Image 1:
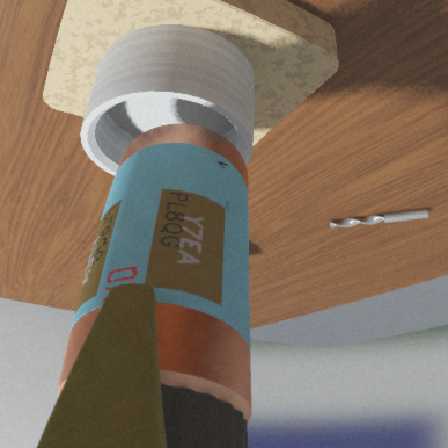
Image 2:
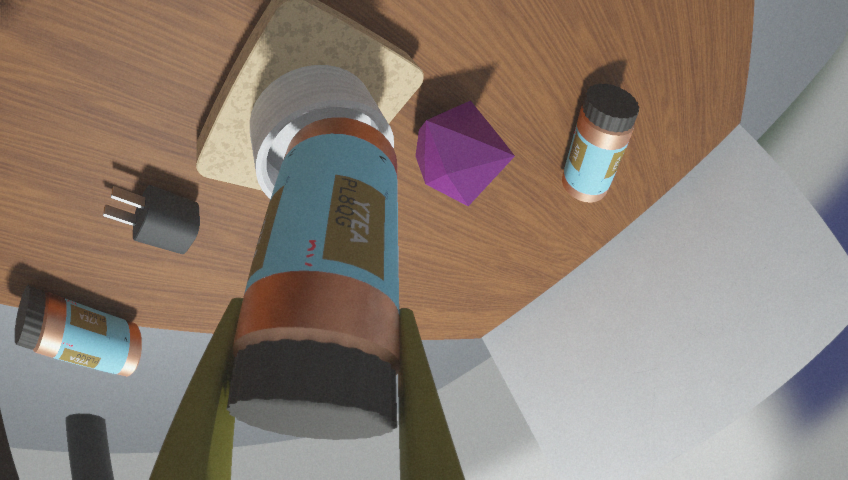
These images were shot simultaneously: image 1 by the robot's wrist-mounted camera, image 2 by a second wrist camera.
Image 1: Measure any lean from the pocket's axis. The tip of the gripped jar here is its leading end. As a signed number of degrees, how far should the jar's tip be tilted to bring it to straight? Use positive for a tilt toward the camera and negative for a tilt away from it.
+21°
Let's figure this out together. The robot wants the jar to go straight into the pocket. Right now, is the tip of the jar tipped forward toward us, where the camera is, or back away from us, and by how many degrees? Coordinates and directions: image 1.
Back away from us, 21 degrees.
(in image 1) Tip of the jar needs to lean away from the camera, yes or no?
No
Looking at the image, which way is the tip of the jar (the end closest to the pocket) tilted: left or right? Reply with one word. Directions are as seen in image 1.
right
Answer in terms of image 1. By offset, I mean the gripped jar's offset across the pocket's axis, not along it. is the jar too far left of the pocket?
no
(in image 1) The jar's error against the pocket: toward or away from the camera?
Away
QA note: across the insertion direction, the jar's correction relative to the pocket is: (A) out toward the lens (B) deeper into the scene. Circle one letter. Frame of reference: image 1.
A
